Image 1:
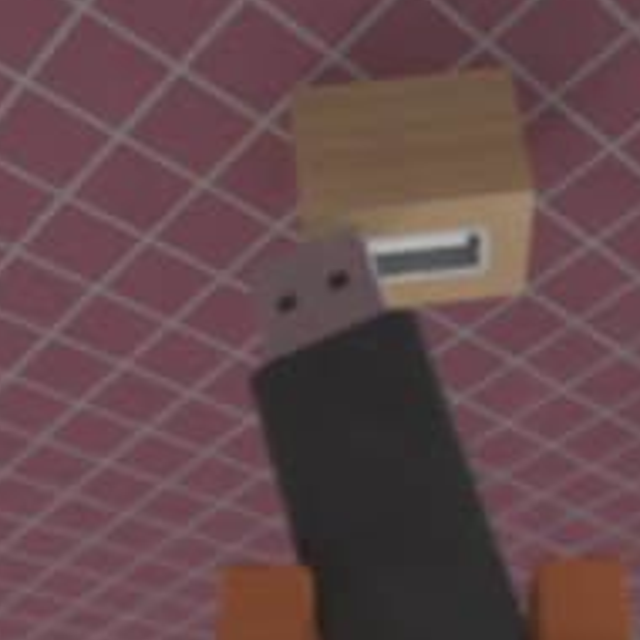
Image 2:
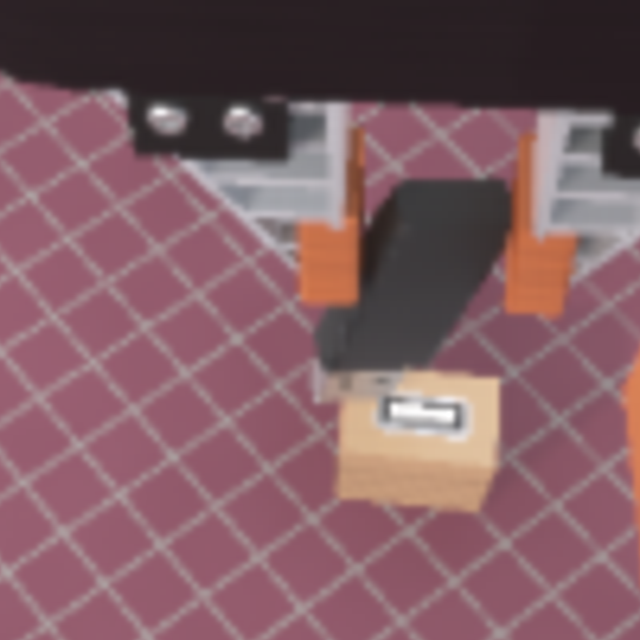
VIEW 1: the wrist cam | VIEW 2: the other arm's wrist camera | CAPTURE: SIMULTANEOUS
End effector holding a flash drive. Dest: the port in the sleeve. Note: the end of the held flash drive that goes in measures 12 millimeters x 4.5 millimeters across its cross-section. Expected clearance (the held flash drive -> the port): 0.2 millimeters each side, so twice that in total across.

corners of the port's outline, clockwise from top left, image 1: (355, 246), (481, 232), (479, 266), (358, 279)
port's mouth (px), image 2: (423, 414)
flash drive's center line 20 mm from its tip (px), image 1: (359, 428)

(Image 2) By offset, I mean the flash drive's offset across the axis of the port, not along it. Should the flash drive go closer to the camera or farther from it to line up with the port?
Closer

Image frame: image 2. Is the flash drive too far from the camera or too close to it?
Too far from the camera, by 0.7 mm.
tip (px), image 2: (349, 387)

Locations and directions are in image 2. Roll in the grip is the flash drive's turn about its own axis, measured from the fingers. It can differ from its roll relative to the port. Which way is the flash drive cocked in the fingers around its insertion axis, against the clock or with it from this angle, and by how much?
Against the clock, 15°

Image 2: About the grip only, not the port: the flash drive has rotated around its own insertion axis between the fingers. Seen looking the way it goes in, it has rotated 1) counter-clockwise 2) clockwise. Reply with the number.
1
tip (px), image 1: (306, 260)
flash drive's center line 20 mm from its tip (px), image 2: (388, 321)
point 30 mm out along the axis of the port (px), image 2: (455, 310)
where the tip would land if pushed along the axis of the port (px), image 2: (349, 391)
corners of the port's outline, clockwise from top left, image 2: (382, 395), (465, 404), (464, 434), (380, 425)
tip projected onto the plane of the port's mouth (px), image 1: (305, 249)
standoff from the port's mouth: 0.13 cm

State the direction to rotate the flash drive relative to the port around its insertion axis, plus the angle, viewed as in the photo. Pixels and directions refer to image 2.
clockwise, 15°

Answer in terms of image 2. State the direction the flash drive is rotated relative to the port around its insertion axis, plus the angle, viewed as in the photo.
counterclockwise, 15°
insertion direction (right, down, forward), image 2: [-0.04, 0.43, 0.90]
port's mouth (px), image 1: (419, 256)

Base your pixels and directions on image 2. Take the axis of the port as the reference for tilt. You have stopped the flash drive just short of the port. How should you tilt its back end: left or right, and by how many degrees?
Left, 9°

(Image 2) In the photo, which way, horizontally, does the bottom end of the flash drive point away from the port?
Left
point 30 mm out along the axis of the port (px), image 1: (458, 519)

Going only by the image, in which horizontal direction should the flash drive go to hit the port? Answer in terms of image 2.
Rightward
